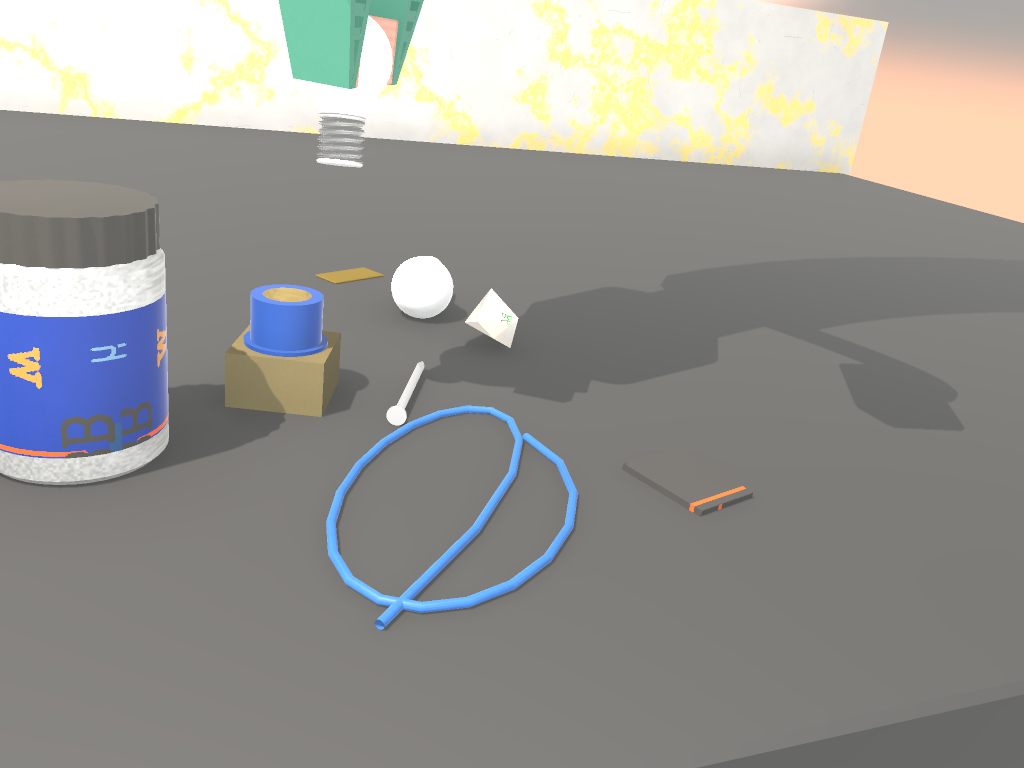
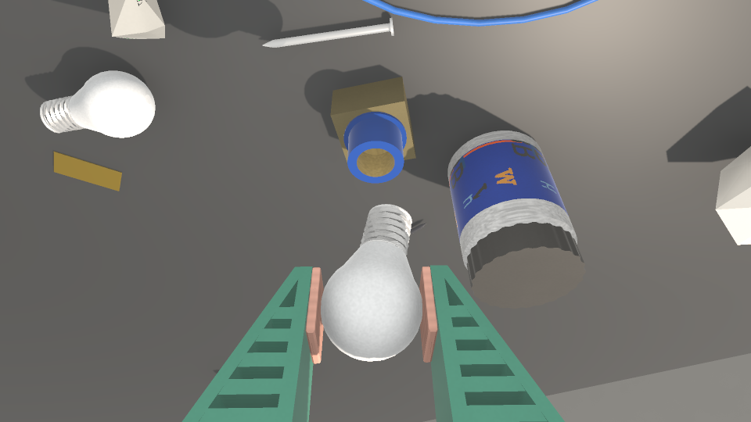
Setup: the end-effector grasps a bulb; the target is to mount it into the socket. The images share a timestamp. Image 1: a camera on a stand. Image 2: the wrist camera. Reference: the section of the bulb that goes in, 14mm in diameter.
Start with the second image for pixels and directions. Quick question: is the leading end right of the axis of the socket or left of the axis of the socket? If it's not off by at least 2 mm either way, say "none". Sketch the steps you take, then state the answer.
Leading end at (390, 217), socket at (375, 163)
Gap along the axis ≈ 44.2 mm
Pushed straight in, it lands at (386, 128)
Its miss has a component of 11.5 px right
Scale that way ≈ 2.57 px/mm
Offset = 11.5 / 2.57 = 4.5 mm
So: Right
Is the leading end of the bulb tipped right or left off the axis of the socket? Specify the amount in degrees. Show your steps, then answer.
Leading end at (390, 217)
30 mm back along its center line: (371, 306)
If it were straight, that would be at (394, 304)
The difference has a component of 22.5 px left
At about 3.81 px/mm, that's 22.5 / 3.81 = 5.9 mm
Its back end leans asin(5.9 / 30) = 11° that way, so its leading end points right
So: 11 degrees right
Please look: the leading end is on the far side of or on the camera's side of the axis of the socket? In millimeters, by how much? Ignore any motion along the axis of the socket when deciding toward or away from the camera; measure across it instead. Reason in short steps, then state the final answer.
The second image: leading end at (390, 217), socket at (375, 163)
The first image: leading end at (339, 164), socket at (287, 294)
Let g be the gap along the axis, d the offset away from the second image's camera, and s the offset to the right in the second image
s ≈ 4.5 mm
In the second image it looks 16.7 mm out along the axis: 0.67 g + 0.75 d - 0.01 s = 16.7
In the first image it looks 39.1 mm out along the axis: 0.96 g + 0.11 d - 0.27 s = 39.1
Solving: g = 43.9 mm, d = -16.9 mm
So: 16.9 mm to the camera's side
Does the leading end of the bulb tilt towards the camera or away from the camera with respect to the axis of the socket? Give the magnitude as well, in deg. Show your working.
If it were straight, the bulb would be seen about 49° from end-on
It's seen about 53° from end-on
Its back end leans 53 - 49 = 4° away from the camera, so its leading end points towards the camera
So: 4 degrees towards
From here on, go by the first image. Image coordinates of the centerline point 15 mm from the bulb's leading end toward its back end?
(342, 112)
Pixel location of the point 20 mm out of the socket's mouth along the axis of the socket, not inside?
(289, 233)
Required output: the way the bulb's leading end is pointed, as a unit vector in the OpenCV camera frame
[-0.09, 0.98, 0.17]
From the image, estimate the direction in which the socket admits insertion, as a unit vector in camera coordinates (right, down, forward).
[-0.12, 0.92, 0.37]
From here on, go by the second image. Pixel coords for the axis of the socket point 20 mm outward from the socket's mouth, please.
(376, 198)
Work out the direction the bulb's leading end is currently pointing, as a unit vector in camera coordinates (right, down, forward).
[0.18, -0.77, 0.62]
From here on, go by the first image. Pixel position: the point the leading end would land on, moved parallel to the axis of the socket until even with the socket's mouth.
(332, 307)
